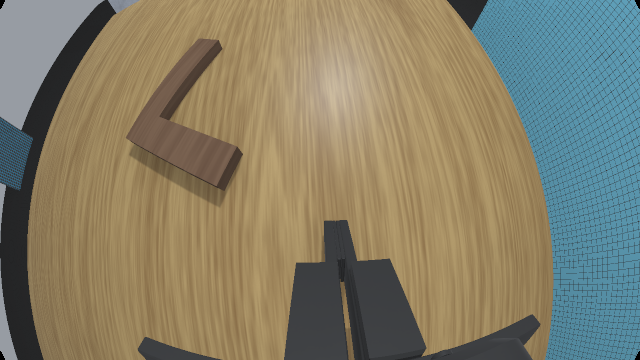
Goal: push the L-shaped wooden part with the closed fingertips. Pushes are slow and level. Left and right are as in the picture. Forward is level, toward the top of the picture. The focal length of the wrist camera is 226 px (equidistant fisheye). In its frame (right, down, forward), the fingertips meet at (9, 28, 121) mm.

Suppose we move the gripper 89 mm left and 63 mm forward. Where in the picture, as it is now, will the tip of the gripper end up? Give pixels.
(203, 133)

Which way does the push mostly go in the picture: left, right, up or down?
left

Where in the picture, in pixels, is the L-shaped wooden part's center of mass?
(177, 109)

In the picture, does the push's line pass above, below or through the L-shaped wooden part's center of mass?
Through it

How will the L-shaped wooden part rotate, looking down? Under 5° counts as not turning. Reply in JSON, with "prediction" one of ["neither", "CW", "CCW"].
{"prediction": "neither"}

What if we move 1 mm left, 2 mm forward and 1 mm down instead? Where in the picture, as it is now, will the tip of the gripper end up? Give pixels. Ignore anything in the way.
(334, 227)
